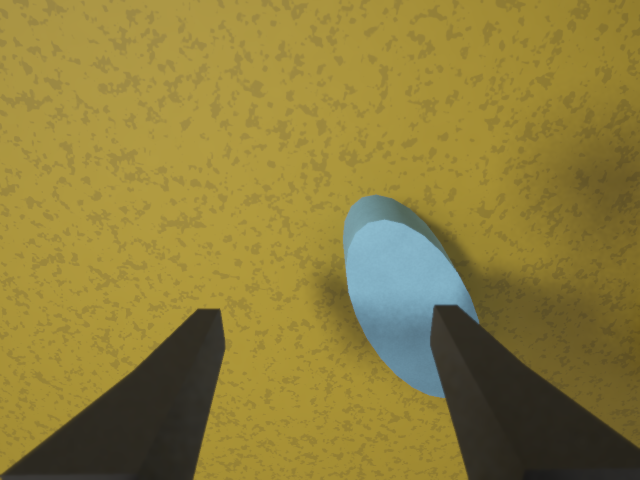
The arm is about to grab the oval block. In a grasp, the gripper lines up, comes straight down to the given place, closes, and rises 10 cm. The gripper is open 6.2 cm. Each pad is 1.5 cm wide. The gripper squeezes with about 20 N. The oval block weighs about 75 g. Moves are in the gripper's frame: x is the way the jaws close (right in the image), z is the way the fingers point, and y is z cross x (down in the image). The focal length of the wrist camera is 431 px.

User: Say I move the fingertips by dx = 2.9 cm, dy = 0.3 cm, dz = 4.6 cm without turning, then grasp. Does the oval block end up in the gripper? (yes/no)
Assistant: yes

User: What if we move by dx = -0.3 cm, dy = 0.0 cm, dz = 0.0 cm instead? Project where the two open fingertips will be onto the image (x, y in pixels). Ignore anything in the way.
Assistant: (214, 327) and (422, 324)
